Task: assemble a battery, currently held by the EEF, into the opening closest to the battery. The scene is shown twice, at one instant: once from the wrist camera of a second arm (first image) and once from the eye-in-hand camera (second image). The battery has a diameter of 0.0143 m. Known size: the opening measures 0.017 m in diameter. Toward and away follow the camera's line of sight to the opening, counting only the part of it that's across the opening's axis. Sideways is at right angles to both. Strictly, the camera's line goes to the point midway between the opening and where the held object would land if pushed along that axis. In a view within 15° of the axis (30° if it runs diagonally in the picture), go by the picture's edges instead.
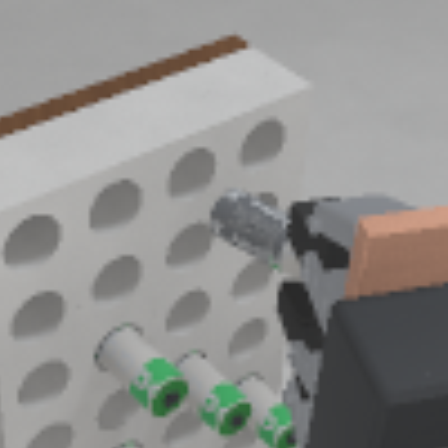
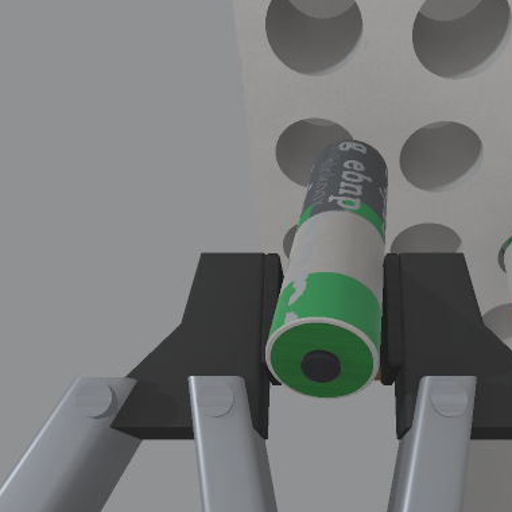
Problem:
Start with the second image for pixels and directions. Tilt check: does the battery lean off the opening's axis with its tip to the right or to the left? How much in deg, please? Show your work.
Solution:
Tip at x=350, y=174
50 mm back along its center line: x=321, y=362
If it were straight, that would be at x=341, y=399
The difference has a component of 23.7 px to the left
At about 7.8 px/mm, that's 23.7 / 7.8 = 3.0 mm
Its back end leans asin(3.0 / 50) = 3° that way, so its tip points to the right
So: Right, 3°
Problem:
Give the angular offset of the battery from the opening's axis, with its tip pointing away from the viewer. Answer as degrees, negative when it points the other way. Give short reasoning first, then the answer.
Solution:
If it were straight, the battery would be seen about 35° from end-on
It's seen about 27° from end-on
Its back end leans 35 - 27 = 8° toward the viewer, so its tip points away from the viewer
So: 8
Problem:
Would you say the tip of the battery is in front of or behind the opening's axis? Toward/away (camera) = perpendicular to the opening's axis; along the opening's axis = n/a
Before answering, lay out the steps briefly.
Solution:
The second image: tip at x=350, y=174, opening at x=316, y=155
The first image: tip at x=226, y=211, opening at x=192, y=175
Let g be the gap along the axis, d the offset away from the second image's camera, and s the offset to the right in the second image
s ≈ 6.8 mm
In the second image it looks 2.8 mm out along the axis: 0.56 g + 0.83 d - 0.04 s = 2.8
In the first image it looks 13.4 mm out along the axis: 0.77 g - 0.45 d + 0.45 s = 13.4
Solving: g = 11.2 mm, d = -3.8 mm
So: In front
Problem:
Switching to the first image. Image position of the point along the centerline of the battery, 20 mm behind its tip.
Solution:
x=281, y=241
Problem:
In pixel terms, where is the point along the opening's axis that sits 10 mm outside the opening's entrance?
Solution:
x=214, y=193
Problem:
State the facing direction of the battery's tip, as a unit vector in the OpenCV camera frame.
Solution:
[-0.73, -0.42, 0.53]
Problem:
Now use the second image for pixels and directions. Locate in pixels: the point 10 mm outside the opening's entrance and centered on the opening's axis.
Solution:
x=313, y=184
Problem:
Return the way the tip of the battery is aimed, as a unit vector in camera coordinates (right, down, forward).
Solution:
[0.09, -0.64, 0.76]
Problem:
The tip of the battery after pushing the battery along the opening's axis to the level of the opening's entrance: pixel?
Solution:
x=351, y=141
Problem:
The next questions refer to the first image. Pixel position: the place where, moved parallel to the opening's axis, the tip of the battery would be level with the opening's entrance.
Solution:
x=201, y=192
